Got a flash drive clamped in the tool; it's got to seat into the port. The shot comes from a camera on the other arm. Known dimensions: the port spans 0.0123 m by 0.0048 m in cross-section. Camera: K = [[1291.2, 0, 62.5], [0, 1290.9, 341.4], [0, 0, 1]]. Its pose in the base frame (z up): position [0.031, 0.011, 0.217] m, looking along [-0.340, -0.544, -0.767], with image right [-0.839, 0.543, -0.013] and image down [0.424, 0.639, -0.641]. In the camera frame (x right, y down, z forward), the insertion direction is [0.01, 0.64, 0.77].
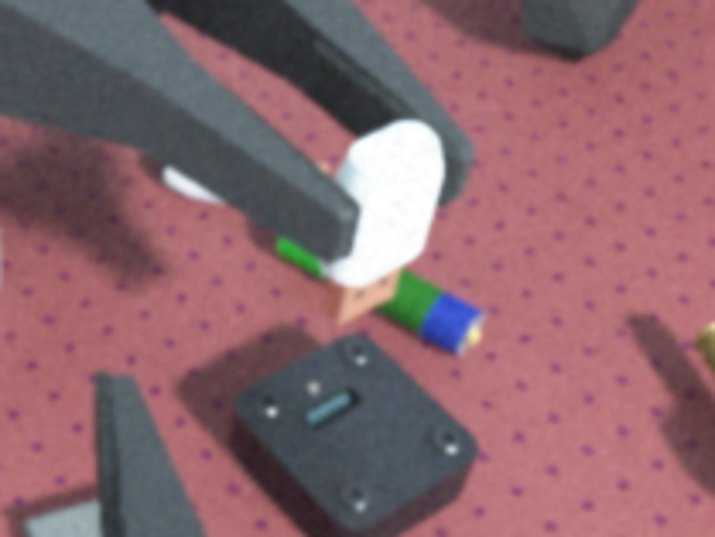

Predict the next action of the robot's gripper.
It's lined up and straight, so guide it straight in.
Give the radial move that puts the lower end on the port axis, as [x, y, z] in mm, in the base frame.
[0.0, 0.0, 0.0]
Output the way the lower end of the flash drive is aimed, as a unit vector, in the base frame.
[0.00, 0.00, -1.00]
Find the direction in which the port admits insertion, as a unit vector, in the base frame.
[0.00, 0.00, -1.00]
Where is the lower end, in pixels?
[356, 302]
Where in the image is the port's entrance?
[331, 407]
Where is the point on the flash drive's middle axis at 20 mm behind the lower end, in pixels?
[377, 217]
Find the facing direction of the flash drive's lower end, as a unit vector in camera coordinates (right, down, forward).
[0.01, 0.64, 0.77]
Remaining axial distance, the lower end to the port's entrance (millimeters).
29.1 mm
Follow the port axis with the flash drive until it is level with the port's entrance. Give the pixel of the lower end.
[331, 407]
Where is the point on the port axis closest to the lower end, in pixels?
[356, 302]
